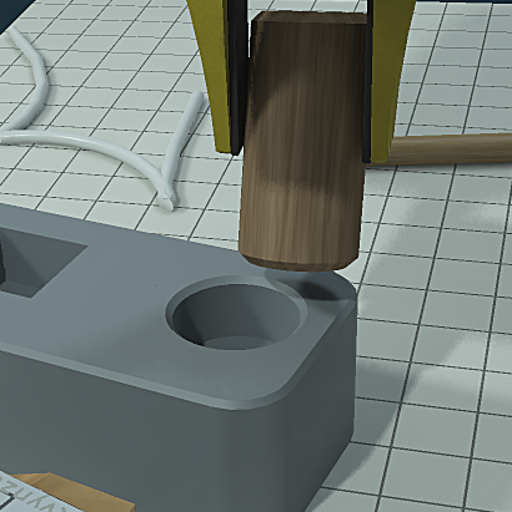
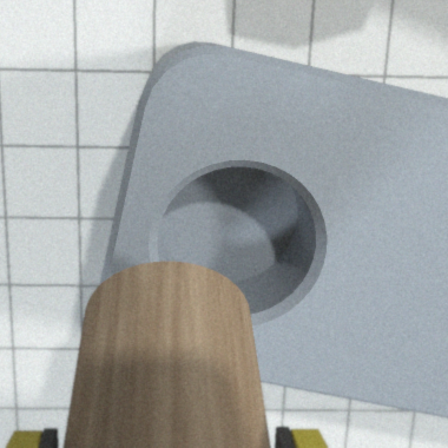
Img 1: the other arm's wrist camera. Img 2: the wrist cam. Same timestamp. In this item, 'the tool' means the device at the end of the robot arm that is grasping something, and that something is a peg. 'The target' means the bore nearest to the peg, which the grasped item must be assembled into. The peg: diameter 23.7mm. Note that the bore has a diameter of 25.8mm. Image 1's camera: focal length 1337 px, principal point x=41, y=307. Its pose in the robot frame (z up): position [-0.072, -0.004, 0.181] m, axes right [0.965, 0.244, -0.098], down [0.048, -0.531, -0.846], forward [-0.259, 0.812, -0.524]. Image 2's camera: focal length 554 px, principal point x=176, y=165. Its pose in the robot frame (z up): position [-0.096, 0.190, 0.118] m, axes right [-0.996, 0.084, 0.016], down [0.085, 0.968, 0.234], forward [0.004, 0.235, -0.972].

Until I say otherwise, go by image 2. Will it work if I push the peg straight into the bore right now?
Not yet. Swing the peg's back end 3 degrees right and 20 degrees towards the camera, pivoting on its tip. Move the peg 12 mm right and 5 mm towards the camera. Then guide it straight in.
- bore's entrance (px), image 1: x=235, y=310
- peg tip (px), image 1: x=297, y=262
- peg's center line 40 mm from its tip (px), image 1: x=310, y=59
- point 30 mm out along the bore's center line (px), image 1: x=232, y=178
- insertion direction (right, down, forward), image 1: [0.10, 0.85, 0.52]
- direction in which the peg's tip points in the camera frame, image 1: [-0.02, 0.98, 0.22]
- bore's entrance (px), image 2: x=237, y=247
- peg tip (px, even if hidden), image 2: x=167, y=310
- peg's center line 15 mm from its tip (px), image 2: x=167, y=404
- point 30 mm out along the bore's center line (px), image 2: x=272, y=353
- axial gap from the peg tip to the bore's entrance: 9 mm
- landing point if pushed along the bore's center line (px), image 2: x=167, y=284
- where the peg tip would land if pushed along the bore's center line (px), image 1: x=296, y=299
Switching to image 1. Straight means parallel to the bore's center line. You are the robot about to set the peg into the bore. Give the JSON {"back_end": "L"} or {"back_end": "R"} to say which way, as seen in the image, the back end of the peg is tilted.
{"back_end": "R"}
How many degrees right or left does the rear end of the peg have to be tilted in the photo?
4° left.
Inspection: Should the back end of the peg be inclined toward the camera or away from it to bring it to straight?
The back end should be inclined 20° toward the camera.
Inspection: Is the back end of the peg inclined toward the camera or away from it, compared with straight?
The back end is inclined 20° away from the camera.
